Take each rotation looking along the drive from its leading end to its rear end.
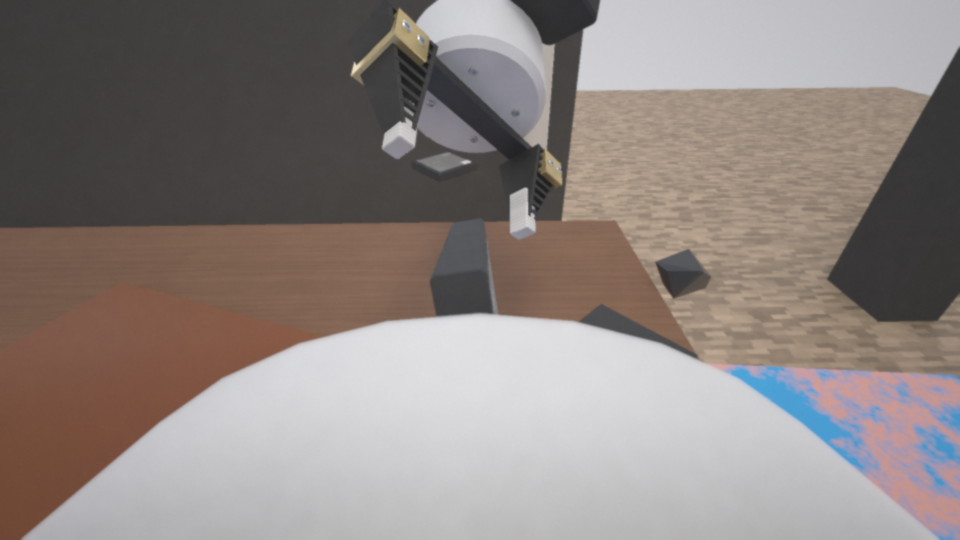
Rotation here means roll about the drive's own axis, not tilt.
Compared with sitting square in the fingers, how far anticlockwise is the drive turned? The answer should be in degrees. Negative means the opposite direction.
-9
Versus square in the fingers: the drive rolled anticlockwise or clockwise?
Clockwise
